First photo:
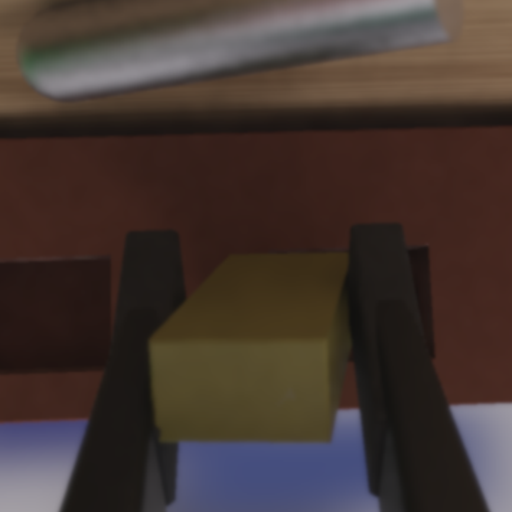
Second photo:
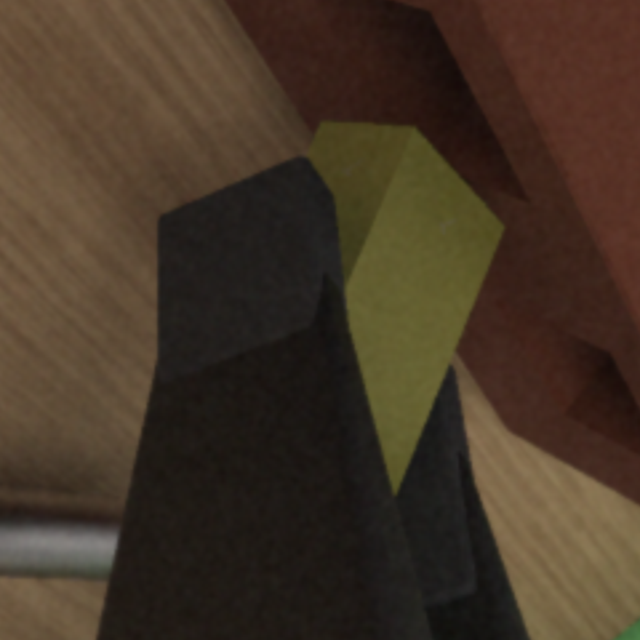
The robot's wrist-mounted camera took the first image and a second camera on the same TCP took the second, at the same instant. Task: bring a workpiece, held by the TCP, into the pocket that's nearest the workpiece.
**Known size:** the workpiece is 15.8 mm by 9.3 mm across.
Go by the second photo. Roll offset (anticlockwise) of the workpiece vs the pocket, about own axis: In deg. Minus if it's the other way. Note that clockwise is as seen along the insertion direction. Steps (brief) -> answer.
Across its tip, its midline runs from (372, 167) to (463, 176)
Matched to the pocket, that would run from (372, 167) to (463, 176)
So it's rolled about 0°
Final answer: 0

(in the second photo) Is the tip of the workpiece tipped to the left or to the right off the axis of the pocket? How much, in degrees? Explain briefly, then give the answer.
Tip at (416, 171)
10 mm back along its center line: (370, 278)
If it were straight, that would be at (338, 260)
The difference has a component of 36.7 px to the right
At about 12.33 px/mm, that's 36.7 / 12.33 = 3.0 mm
Its rear end leans asin(3.0 / 10) = 17° that way, so its tip points to the left
Final answer: 17 degrees left

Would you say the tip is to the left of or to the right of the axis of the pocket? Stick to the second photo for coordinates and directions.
Right

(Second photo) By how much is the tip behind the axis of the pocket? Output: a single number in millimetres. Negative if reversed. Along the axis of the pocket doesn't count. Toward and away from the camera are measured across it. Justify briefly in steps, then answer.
Tip at (416, 171), pocket at (417, 91)
Gap along the axis ≈ 2.6 mm
Pushed straight in, it lands at (436, 149)
Its miss has a component of 31.0 px away from the viewer
Scale that way ≈ 4.52 px/mm
Offset = 31.0 / 4.52 = 6.9 mm
Final answer: +6.9

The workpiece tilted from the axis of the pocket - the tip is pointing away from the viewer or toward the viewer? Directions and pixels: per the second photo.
Away

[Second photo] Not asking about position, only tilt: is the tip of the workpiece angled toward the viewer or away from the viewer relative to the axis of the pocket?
Away
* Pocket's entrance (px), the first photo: (351, 303)
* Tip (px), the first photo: (292, 288)
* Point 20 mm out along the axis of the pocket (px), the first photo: (371, 304)
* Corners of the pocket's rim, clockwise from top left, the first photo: (269, 249), (428, 244), (435, 358), (272, 364)
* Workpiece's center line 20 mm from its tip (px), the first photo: (268, 334)
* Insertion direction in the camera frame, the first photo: [-0.04, 0.17, 0.98]
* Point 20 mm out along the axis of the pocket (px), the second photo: (249, 278)
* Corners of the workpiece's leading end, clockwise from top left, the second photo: (323, 117), (416, 123), (506, 223), (416, 213)
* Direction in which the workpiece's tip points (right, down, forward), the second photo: [0.40, -0.89, 0.21]
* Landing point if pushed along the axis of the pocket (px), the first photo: (291, 289)

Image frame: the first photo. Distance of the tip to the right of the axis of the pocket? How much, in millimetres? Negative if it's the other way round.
-7.8

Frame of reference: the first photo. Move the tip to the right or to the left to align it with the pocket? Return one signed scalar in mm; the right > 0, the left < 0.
+7.8

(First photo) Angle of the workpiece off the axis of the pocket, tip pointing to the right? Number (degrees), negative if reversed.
+10
